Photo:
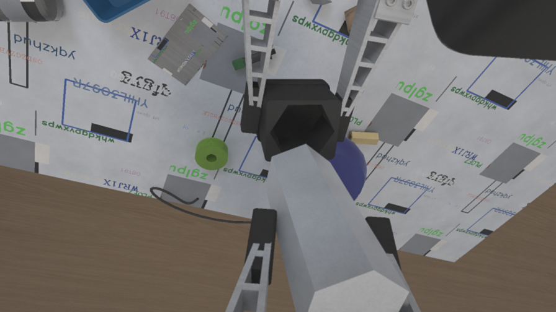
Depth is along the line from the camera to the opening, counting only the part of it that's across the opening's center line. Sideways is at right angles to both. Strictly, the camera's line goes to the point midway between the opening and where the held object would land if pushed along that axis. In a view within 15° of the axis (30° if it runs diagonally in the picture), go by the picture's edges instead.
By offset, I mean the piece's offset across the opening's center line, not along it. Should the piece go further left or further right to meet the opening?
right

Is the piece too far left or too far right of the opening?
left

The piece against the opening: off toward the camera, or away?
away

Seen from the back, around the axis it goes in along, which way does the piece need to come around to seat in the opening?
Clockwise

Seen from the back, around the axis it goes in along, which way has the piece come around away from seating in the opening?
Counterclockwise

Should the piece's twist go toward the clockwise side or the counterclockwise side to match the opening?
clockwise
